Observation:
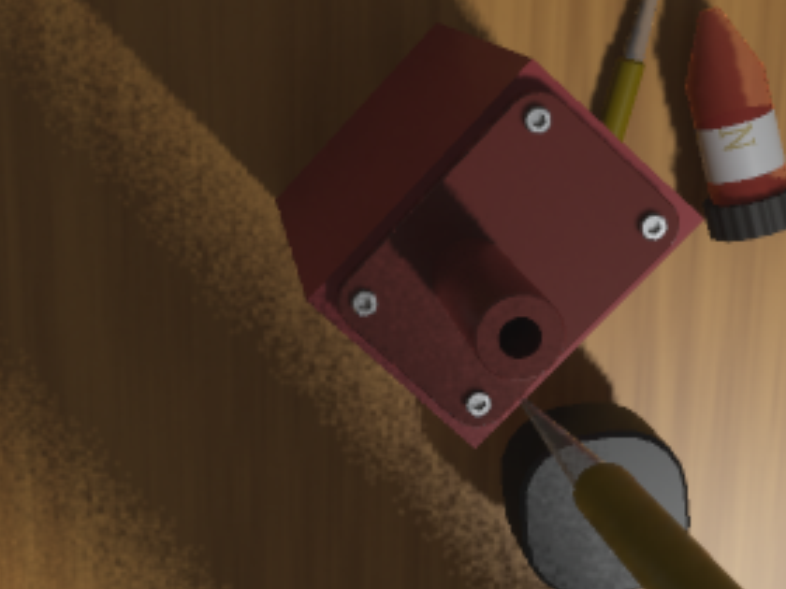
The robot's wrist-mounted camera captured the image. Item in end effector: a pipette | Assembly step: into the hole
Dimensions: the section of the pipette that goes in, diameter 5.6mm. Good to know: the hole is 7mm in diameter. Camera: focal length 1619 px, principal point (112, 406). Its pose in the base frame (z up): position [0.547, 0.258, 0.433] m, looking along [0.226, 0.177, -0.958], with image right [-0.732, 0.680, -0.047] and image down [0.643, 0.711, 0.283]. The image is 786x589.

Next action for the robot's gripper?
Swing the pipette's back end 3° toward the bottom of the picture, pivoting on its tip. Shift the pipette 0.39 cm to the right and 0.37 cm toward the top of the picture. Then slide it straight in.
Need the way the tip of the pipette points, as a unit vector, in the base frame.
[0.04, 0.03, -1.00]
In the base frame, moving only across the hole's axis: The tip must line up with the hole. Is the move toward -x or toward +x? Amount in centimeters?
-x, 0.54 cm
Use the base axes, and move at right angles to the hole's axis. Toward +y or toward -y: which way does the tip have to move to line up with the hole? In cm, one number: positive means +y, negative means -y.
-0.01
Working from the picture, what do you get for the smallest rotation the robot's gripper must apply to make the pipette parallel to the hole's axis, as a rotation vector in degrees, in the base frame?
[-1, 2, 0]
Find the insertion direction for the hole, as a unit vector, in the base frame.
[0.00, 0.00, -1.00]
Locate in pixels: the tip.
(524, 402)
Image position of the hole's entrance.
(520, 337)
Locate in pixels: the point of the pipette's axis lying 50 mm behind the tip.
(613, 502)
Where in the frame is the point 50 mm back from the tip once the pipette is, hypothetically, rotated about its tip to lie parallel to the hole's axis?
(607, 520)
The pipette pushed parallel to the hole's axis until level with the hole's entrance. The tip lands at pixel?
(494, 359)
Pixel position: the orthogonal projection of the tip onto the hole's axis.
(552, 378)
